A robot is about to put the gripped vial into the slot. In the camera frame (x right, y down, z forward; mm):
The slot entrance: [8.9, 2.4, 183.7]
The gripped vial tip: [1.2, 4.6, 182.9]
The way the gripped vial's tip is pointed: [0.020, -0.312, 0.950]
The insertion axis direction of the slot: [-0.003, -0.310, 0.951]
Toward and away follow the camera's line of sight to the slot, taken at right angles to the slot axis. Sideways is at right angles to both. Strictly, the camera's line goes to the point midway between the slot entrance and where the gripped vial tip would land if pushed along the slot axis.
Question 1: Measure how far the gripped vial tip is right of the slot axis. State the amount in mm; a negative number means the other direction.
-7.8

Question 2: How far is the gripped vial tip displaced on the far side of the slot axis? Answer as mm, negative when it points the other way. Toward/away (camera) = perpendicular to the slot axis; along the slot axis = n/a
1.1

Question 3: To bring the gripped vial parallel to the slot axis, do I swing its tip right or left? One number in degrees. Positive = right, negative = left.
-1
